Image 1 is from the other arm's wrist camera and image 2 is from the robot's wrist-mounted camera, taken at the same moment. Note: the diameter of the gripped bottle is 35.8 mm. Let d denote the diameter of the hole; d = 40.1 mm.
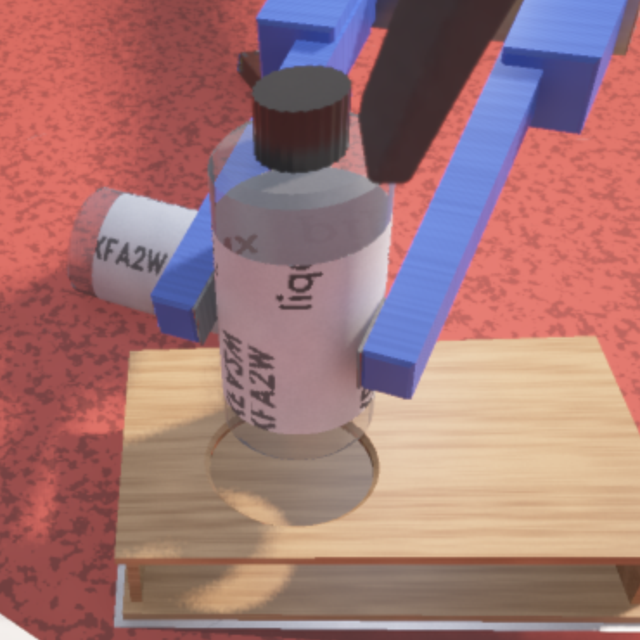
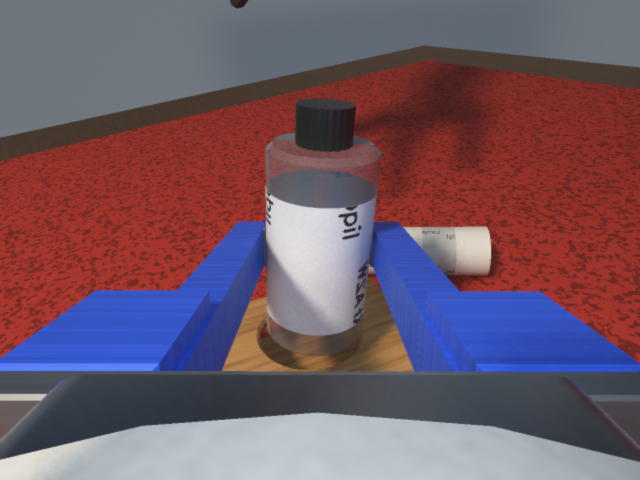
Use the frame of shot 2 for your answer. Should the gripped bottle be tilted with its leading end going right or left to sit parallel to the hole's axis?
Right
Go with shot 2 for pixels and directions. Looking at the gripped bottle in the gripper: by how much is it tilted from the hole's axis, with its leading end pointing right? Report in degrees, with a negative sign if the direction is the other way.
-2.5
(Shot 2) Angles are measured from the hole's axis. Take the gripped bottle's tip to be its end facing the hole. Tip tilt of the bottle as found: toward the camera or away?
As found, the tip is tilted 1.7° toward the camera.
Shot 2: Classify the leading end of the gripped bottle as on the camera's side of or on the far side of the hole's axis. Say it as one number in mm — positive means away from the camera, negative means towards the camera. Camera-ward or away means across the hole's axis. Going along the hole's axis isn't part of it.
-8.2
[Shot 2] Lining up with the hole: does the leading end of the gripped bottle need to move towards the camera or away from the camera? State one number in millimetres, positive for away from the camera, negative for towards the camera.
8.2
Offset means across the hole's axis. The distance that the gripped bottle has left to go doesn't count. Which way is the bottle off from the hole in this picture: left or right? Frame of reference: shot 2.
right
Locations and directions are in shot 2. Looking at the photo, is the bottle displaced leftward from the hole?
No
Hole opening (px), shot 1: (290, 461)
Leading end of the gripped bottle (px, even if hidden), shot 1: (297, 412)
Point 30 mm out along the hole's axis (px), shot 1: (298, 369)
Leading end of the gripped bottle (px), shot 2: (314, 327)
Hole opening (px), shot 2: (309, 331)
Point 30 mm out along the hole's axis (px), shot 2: (309, 268)
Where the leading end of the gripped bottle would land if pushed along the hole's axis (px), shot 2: (314, 345)
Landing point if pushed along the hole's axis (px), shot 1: (295, 438)
